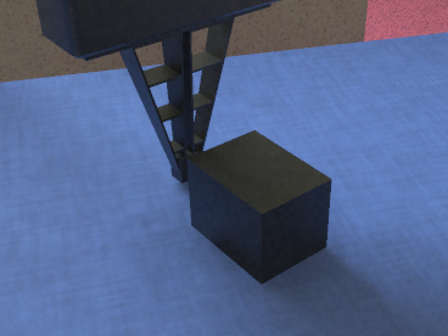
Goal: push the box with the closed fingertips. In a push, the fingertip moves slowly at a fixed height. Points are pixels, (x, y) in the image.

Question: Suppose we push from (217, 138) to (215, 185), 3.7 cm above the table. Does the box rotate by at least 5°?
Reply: Yes
